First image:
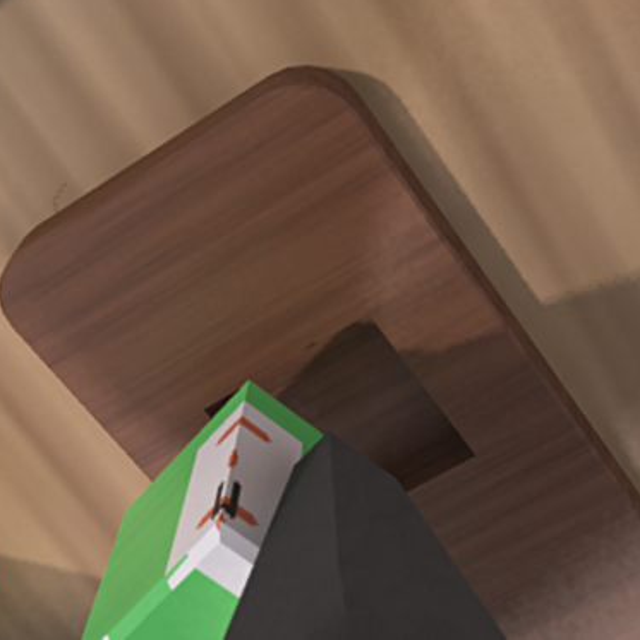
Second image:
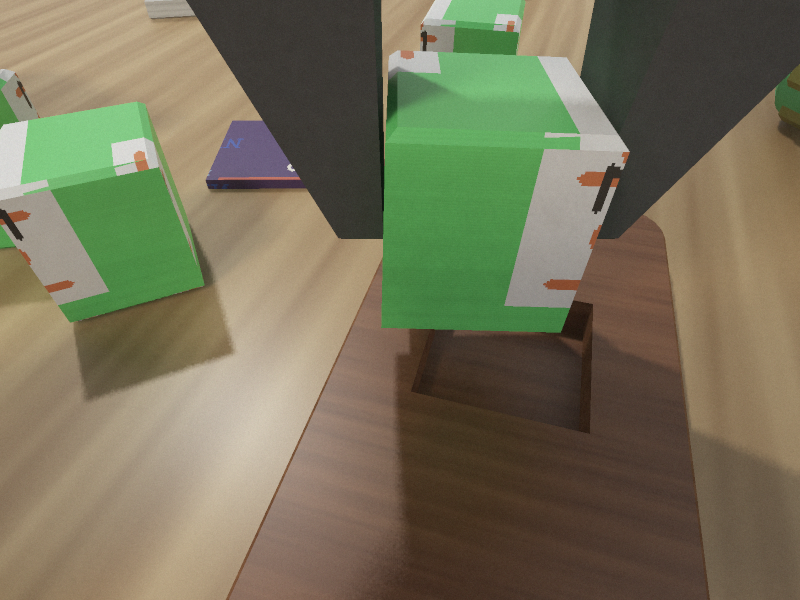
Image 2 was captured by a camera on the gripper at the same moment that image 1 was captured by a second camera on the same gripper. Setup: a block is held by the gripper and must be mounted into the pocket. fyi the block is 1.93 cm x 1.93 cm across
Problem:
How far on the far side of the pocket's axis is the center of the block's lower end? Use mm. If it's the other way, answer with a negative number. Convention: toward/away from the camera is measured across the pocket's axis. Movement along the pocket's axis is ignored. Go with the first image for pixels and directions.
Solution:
3
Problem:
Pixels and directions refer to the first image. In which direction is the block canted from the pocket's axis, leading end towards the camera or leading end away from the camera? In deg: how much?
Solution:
3.2° away
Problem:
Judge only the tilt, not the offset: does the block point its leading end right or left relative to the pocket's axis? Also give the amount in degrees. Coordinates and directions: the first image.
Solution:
0.5° right
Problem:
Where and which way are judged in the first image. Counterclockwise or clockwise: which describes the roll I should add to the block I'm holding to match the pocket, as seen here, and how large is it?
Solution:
Clockwise, 15.6°.
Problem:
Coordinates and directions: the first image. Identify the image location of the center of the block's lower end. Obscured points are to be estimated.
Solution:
(265, 497)
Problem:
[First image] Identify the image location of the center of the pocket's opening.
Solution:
(341, 432)
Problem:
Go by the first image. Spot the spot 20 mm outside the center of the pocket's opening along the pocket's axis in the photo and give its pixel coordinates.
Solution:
(335, 568)
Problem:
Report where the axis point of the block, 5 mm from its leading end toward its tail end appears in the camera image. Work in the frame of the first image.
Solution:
(260, 529)
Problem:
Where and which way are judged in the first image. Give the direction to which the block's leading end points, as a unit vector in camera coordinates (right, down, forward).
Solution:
[0.00, -0.33, 0.94]
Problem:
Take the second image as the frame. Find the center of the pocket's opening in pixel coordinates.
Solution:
(508, 344)
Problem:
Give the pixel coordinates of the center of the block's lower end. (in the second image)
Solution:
(462, 276)
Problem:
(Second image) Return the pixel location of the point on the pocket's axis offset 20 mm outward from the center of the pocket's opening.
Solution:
(539, 217)
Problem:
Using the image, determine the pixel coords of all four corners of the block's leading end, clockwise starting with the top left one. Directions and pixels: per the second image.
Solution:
(391, 231), (521, 236), (548, 331), (389, 327)
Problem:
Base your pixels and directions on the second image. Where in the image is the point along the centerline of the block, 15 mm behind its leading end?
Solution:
(480, 166)
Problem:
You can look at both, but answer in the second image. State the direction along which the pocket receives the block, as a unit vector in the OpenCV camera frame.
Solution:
[0.00, 0.69, 0.72]
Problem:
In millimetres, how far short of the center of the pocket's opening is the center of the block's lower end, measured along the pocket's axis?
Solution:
8 mm
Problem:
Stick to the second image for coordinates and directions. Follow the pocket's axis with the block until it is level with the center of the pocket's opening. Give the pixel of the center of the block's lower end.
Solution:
(457, 319)
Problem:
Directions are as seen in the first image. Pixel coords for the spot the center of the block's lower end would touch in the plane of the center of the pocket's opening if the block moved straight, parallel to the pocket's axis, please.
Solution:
(271, 448)
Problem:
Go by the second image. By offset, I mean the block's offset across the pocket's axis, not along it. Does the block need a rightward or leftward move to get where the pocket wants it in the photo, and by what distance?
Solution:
Rightward, 7 mm
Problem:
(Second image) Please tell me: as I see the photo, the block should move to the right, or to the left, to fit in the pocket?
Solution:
To the right
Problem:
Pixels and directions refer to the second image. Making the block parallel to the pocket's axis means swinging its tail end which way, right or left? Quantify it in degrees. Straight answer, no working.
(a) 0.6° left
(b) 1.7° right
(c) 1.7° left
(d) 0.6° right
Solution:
c
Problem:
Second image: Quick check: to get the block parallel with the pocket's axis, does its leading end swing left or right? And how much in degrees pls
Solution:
1.7° right
